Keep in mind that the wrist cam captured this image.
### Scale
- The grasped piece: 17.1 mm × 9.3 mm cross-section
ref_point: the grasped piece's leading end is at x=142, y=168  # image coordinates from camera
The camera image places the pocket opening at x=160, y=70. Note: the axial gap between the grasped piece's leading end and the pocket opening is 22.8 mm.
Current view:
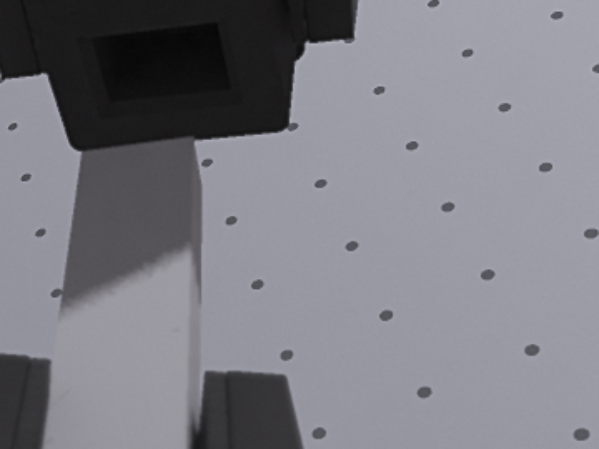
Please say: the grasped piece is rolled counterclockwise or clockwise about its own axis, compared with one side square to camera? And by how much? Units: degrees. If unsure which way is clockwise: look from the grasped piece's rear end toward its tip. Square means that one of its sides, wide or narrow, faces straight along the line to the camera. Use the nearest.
14° counterclockwise
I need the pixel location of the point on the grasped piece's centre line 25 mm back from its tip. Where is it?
x=135, y=265
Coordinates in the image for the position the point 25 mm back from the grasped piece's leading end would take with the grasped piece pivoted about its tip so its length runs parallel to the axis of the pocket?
x=119, y=281
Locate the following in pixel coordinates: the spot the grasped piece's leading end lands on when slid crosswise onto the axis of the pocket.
x=141, y=159
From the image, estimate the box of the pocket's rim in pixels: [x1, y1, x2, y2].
[89, 28, 230, 109]
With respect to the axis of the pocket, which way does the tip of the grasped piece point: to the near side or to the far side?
far side
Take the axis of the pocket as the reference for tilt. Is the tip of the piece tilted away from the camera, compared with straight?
Yes
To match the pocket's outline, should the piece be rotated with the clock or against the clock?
against
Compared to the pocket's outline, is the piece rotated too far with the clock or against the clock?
with
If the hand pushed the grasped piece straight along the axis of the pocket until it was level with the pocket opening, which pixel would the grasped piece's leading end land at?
x=160, y=79
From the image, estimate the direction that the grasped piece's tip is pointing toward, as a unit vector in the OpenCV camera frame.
[0.07, -0.65, 0.76]
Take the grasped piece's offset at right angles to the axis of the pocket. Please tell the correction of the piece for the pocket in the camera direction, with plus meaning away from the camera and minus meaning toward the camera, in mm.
-2 mm
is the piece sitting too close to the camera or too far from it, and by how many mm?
too far from the camera, 2 mm
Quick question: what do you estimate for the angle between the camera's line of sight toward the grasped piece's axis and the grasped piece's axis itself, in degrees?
33
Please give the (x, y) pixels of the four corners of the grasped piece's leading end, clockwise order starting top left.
x=86, y=152, x=190, y=138, x=198, y=183, x=96, y=196
